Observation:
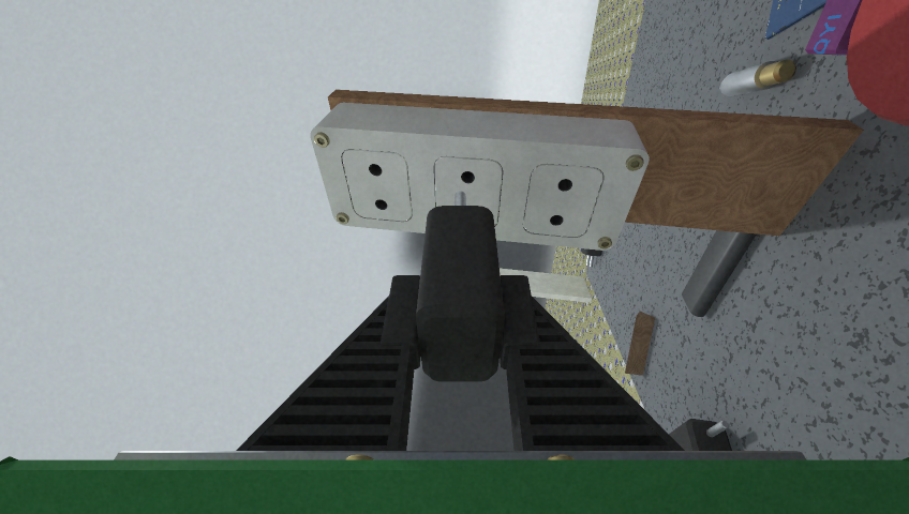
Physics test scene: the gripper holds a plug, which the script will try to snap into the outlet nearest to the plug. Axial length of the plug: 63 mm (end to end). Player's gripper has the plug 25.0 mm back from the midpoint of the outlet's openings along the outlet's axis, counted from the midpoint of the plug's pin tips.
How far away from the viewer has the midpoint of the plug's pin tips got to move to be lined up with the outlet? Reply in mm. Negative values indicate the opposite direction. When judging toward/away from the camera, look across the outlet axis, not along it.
6.9
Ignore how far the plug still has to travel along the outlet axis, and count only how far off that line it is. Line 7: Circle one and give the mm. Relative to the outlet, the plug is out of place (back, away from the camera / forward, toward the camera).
Forward, toward the camera, 6.9 mm
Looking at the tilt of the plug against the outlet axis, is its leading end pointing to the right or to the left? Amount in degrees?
Left, 8°
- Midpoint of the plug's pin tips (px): x=460, y=215
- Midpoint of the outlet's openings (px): x=467, y=195
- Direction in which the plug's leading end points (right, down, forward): [0.00, -0.69, 0.73]
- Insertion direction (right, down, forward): [0.14, -0.68, 0.72]
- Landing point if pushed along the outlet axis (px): x=467, y=182
